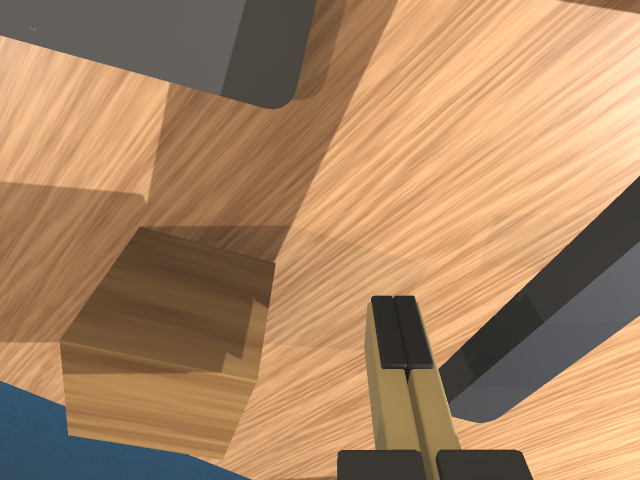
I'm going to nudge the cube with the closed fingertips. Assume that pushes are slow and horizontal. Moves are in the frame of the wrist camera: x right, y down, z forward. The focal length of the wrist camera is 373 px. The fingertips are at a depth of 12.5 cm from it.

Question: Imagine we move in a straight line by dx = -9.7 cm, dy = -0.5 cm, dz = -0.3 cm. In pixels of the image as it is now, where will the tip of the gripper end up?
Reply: [94, 309]

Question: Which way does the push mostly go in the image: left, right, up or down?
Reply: left

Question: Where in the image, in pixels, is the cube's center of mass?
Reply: [180, 341]

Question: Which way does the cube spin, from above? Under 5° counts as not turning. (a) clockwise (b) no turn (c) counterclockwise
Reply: c

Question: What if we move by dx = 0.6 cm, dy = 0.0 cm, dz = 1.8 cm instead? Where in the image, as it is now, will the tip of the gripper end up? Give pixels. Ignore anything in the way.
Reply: [397, 312]

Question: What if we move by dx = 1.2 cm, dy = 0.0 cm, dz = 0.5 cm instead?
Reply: [419, 319]

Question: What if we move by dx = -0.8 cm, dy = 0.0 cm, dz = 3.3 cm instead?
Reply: [356, 305]
